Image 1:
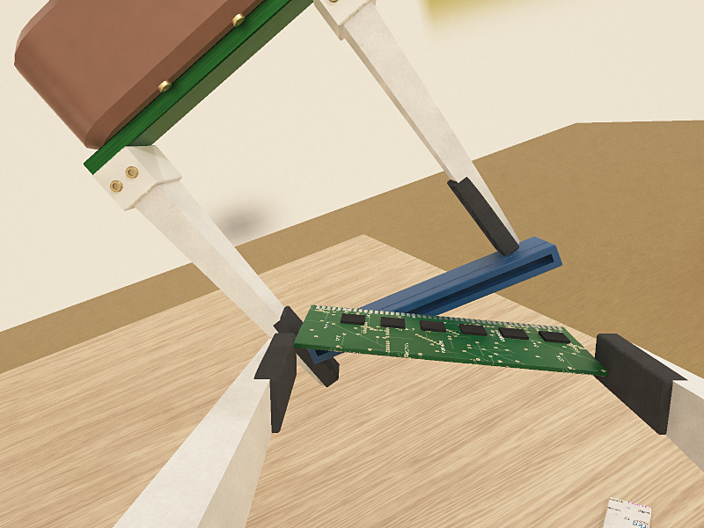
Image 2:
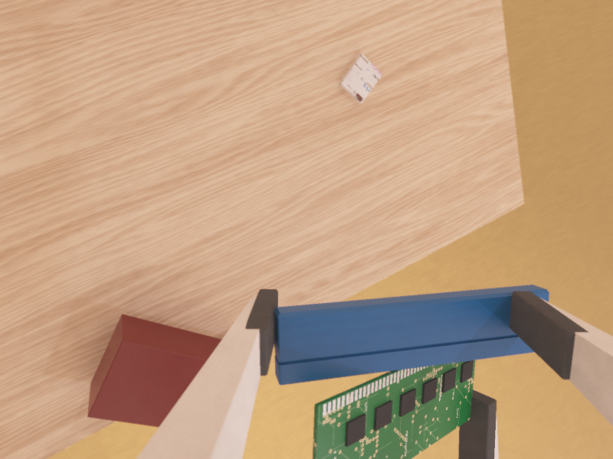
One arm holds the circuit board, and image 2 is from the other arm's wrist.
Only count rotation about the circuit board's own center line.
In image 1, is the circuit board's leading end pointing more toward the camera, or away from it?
Away
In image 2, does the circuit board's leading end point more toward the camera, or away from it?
Toward
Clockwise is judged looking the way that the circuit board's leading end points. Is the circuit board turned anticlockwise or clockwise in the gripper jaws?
Clockwise
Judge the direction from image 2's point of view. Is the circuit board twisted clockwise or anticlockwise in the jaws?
Anticlockwise
